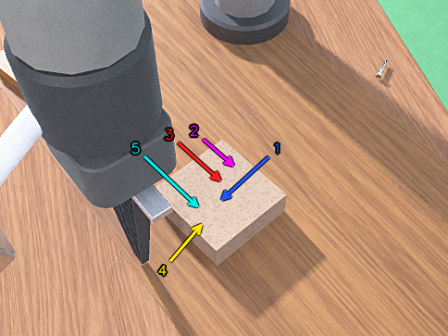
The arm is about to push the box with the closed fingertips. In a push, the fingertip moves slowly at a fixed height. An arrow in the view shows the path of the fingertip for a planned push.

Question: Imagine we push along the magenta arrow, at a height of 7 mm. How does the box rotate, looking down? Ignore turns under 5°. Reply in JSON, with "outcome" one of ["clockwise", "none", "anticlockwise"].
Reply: {"outcome": "clockwise"}
